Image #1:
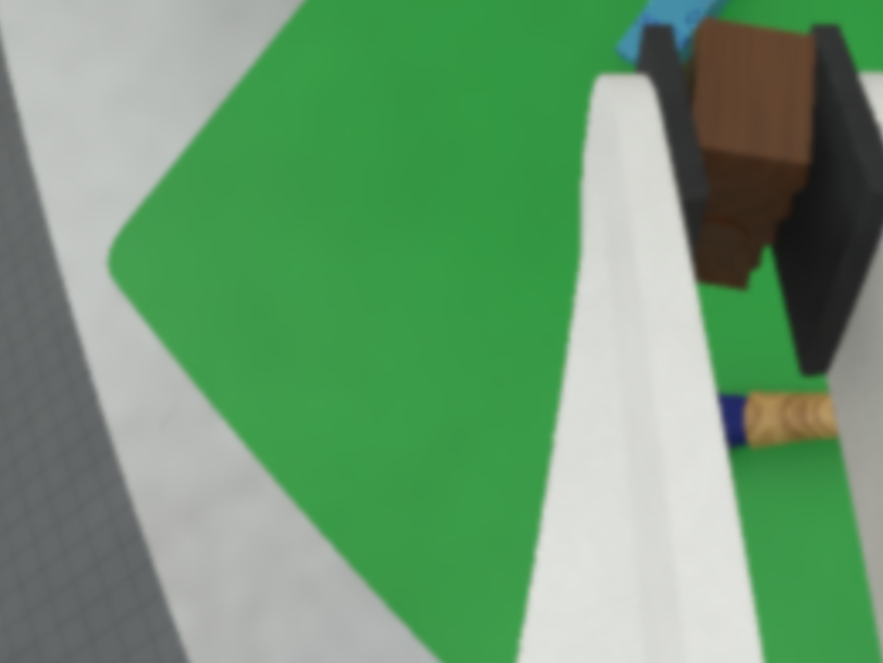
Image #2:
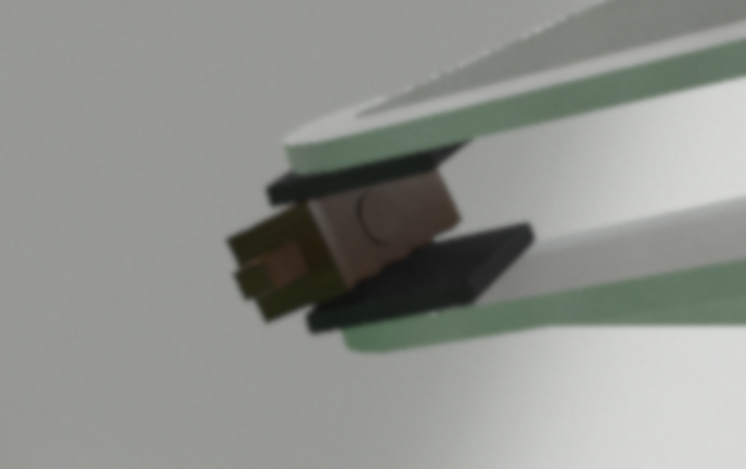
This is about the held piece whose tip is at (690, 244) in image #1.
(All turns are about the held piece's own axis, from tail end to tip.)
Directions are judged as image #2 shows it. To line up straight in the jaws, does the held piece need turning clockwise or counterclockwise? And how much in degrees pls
Clockwise, 12°

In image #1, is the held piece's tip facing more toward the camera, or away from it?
Away

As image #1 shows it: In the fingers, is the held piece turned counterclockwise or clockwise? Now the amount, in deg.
Clockwise, 12°

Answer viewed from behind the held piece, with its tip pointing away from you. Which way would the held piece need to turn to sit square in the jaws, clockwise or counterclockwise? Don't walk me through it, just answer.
Counterclockwise

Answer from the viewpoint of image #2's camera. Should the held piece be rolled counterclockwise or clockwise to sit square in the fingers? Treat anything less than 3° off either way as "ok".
Clockwise
